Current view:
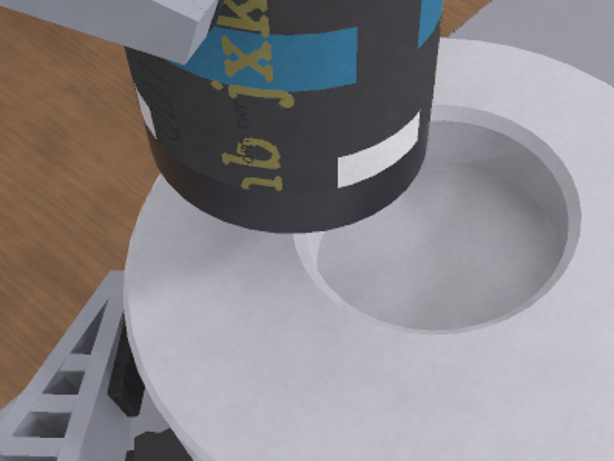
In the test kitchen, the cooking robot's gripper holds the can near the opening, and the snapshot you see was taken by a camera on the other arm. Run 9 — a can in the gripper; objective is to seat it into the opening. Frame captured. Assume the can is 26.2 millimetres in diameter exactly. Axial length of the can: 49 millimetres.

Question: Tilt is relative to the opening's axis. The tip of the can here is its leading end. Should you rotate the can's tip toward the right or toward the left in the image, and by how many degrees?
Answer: Toward the right, 7°

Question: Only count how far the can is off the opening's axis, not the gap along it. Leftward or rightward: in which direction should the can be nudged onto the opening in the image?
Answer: Rightward

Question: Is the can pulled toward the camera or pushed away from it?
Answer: pushed

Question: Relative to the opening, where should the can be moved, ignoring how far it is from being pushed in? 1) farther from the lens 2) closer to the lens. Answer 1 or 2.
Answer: 2

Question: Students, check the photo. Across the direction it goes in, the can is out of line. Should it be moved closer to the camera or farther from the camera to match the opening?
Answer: Closer
